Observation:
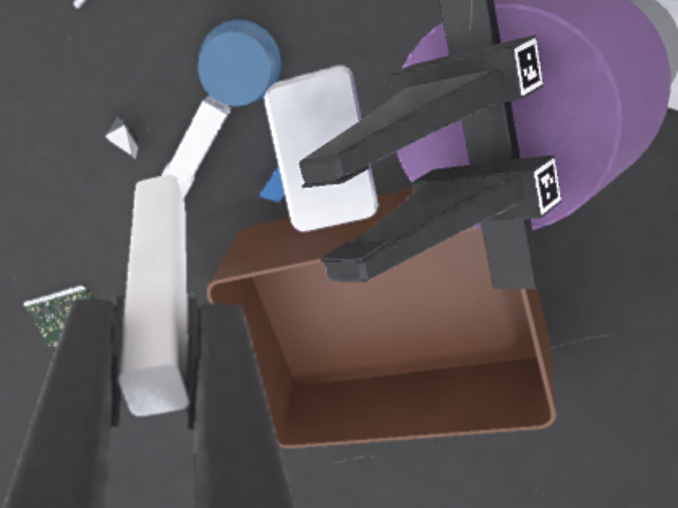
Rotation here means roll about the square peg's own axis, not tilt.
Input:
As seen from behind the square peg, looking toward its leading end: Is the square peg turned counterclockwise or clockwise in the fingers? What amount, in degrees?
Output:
counterclockwise, 16°
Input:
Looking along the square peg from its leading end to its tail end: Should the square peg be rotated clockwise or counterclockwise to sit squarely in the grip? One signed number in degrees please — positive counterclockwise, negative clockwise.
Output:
16
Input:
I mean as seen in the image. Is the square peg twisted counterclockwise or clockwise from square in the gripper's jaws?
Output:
counterclockwise
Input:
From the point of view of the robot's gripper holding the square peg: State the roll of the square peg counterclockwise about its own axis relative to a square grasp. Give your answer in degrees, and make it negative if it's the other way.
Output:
16
